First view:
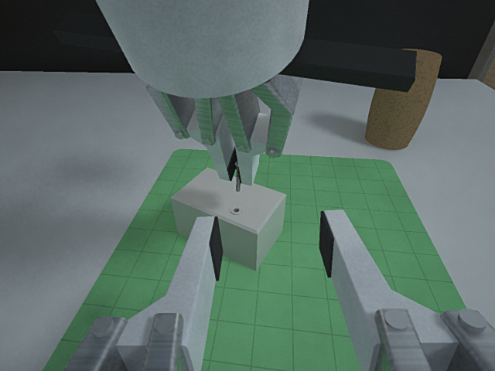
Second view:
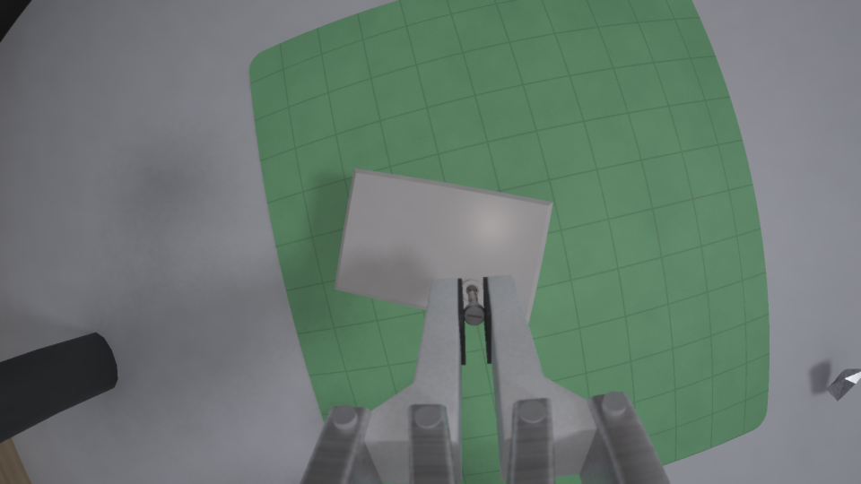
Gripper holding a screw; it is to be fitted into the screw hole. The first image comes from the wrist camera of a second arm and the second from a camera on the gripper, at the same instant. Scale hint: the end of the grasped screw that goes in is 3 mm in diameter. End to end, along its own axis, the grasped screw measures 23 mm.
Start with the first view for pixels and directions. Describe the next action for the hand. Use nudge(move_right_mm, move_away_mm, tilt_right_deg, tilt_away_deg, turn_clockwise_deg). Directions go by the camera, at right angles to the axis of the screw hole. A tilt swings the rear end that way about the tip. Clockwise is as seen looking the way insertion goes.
nudge(-1.8, -0.9, -2, 5, 0)
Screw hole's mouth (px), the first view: (236, 209)
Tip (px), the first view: (238, 190)
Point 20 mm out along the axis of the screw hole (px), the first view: (235, 188)
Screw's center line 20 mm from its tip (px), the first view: (238, 167)
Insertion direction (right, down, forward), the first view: [0.02, 0.78, 0.62]
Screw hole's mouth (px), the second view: (471, 290)
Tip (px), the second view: (472, 295)
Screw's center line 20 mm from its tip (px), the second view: (474, 312)
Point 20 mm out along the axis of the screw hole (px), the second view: (468, 301)
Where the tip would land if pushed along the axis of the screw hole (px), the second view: (475, 286)
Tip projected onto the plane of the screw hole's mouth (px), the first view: (238, 208)
